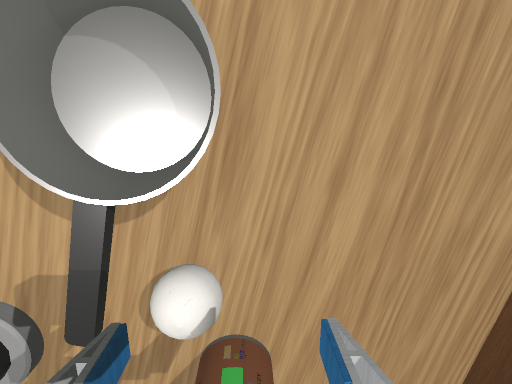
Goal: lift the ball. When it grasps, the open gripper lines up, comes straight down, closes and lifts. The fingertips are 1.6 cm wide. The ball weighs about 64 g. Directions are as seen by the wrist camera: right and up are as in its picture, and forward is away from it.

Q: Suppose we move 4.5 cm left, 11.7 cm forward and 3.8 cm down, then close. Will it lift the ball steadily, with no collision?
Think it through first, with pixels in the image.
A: Open fingertips: (138, 311) and (234, 309)
Their height above the table: 3.6 cm
Way in: clear.
The fingers overlap it by 2.2 cm from their tips.
Width at the pads: 5.6 cm
Once gripped, the pads press on it about 10° from head-on.
Weight: about 64 g
Center of mass: (187, 300), 0.5 cm horizontally from the middle of where it's gripped
The pads can hold that.
Answer: Yes

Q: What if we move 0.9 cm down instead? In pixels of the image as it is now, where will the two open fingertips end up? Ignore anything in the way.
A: (129, 362) and (320, 357)

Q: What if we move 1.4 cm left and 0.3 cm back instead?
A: (90, 343) and (286, 338)

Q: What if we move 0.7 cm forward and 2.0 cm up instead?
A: (136, 284) and (316, 280)
